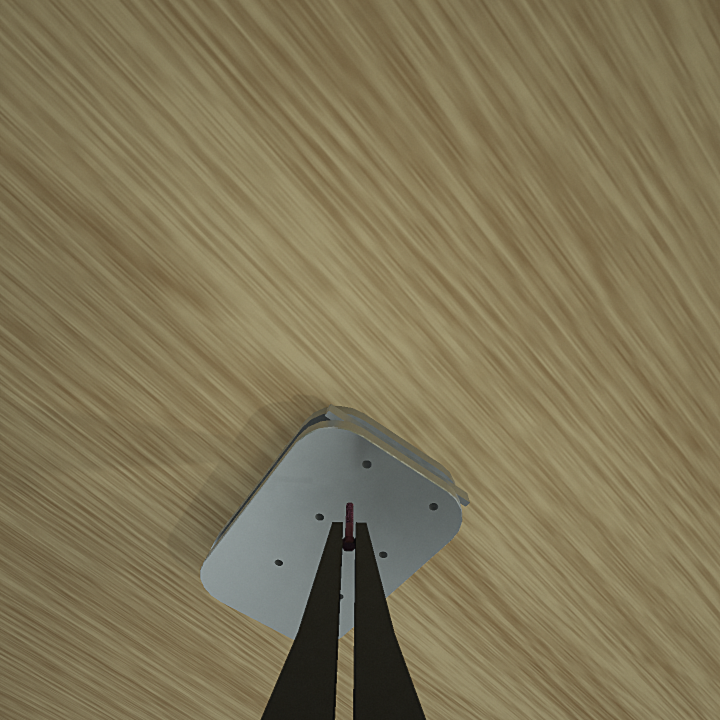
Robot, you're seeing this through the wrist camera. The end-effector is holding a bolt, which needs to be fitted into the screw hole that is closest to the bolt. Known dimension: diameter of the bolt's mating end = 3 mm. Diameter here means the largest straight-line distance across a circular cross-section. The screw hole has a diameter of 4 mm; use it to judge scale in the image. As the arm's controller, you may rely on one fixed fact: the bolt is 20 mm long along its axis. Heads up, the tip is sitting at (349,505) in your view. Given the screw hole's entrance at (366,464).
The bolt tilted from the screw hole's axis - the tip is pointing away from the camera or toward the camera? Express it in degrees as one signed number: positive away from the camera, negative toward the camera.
0
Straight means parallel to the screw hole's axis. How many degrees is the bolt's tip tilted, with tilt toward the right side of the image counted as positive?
-4°
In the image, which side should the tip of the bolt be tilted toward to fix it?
Right
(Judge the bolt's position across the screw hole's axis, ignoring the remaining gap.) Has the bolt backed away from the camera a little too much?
Yes
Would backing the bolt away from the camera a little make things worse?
Yes
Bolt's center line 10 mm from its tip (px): (349,525)
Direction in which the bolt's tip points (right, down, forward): [-0.01, -0.37, 0.93]
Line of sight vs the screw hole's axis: 37°
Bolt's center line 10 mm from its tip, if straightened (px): (347,524)
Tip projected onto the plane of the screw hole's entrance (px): (352,483)
